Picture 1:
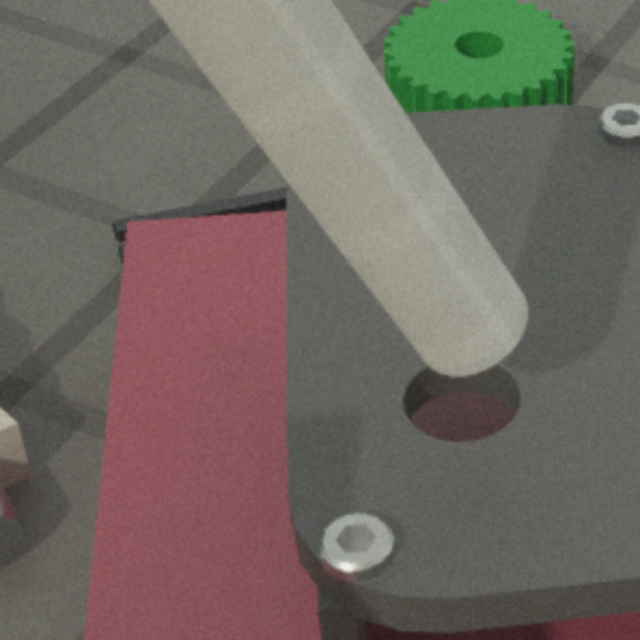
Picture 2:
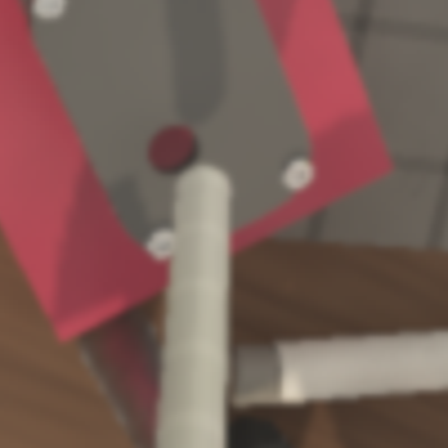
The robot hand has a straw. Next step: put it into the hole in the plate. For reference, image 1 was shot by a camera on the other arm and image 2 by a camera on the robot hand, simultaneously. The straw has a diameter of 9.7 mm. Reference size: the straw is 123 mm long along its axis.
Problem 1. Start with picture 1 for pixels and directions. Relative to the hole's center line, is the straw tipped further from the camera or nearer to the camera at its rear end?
Nearer
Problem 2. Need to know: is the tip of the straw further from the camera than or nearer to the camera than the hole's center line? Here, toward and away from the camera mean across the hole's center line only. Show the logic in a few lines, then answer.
Picture 1: tip at (473, 326), hole at (462, 398)
Picture 2: tip at (203, 187), hole at (173, 150)
Let g be the gap along the axis, d the offset away from picture 1's camera, and s the offset to the right in picture 1
s ≈ 1.1 mm
In picture 1 it looks 5.9 mm out along the axis: 0.7 g + 0.71 d = 5.9
In picture 2 it looks 8.7 mm out along the axis: 0.43 g - 0.87 d + 0.25 s = 8.7
Solving: g = 12.2 mm, d = -3.7 mm
So: Nearer
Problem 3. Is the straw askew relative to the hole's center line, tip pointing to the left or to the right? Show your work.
Tip at (473, 326)
30 mm back along its center line: (302, 84)
If it were straight, that would be at (463, 18)
The difference has a component of 162.5 px to the left
At about 14.43 px/mm, that's 162.5 / 14.43 = 11.3 mm
Its rear end leans asin(11.3 / 30) = 22° that way, so its tip points to the right
So: Right
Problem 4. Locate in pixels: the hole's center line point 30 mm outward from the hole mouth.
(452, 125)
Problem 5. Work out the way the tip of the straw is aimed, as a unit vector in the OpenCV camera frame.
[0.30, 0.60, 0.74]
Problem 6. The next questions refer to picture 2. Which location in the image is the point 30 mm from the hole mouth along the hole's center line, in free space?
(221, 210)
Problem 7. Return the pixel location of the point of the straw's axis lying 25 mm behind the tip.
(198, 276)
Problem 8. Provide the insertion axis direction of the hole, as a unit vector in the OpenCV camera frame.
[-0.28, -0.30, 0.91]
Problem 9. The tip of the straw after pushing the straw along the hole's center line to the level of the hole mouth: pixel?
(185, 164)
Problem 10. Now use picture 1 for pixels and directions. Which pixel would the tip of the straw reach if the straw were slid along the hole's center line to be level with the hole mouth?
(476, 428)
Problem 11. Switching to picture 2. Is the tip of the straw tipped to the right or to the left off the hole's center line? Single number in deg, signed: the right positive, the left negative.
+18
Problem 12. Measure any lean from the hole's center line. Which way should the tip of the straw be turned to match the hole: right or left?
Left
